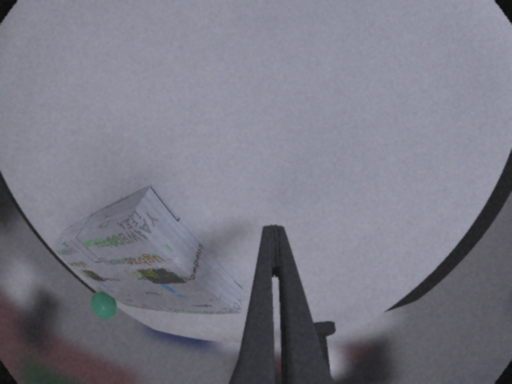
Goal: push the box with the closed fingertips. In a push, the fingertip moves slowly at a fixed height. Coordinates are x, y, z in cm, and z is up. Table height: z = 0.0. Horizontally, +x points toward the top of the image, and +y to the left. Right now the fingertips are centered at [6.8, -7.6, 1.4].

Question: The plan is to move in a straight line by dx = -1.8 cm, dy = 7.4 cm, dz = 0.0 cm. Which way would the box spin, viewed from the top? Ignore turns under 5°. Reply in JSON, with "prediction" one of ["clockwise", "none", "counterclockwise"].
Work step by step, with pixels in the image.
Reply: The push goes from [272, 231] to [147, 245].
In the image, it goes mostly left.
The center of mass is at [130, 272].
The push's line passes above the center of mass.
Pushing left, above the center of mass, turns it counterclockwise.
Answer: {"prediction": "counterclockwise"}

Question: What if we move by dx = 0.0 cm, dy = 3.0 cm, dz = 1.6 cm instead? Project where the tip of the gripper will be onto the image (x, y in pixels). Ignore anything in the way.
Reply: [203, 256]

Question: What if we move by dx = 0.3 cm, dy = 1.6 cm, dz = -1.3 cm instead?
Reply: [240, 207]

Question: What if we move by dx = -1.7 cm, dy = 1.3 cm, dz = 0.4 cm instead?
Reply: [246, 257]
